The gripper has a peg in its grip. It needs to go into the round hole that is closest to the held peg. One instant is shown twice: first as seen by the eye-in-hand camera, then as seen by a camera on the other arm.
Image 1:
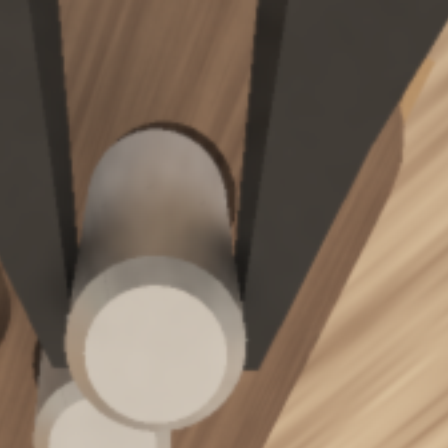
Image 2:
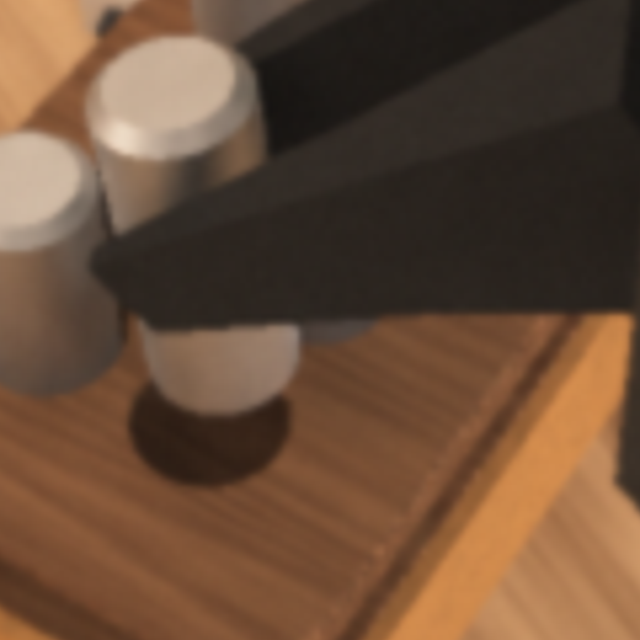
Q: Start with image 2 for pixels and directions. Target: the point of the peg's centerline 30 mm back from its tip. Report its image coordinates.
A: (183,156)
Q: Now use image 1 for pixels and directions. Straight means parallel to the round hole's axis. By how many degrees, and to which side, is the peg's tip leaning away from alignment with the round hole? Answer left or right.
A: 3 degrees, right
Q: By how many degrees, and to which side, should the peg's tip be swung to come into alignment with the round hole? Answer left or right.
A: 3 degrees, left
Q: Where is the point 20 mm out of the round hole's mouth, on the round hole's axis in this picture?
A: (175,247)
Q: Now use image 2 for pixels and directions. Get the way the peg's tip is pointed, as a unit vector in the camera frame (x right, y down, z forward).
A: [0.10, 0.60, 0.80]
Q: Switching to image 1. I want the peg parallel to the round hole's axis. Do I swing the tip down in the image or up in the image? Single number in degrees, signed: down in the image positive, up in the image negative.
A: 6
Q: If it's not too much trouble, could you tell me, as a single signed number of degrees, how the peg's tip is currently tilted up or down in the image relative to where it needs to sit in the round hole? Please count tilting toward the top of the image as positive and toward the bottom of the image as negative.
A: +6°
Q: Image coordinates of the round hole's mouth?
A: (163,204)
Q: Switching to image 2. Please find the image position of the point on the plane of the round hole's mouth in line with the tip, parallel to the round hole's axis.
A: (230,409)
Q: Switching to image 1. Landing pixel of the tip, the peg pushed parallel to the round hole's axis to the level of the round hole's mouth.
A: (152,186)
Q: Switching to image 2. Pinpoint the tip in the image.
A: (226,364)
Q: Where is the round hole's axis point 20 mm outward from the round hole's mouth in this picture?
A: (198,304)
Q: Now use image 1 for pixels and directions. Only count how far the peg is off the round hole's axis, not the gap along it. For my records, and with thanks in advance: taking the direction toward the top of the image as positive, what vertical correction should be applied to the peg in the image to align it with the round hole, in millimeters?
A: -2.0 mm
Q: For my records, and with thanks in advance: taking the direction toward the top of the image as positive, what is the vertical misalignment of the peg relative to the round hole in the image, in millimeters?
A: +2.0 mm
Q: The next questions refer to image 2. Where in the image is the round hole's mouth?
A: (209,417)
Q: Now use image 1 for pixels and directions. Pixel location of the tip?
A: (156,201)
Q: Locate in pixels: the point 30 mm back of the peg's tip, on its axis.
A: (156,312)
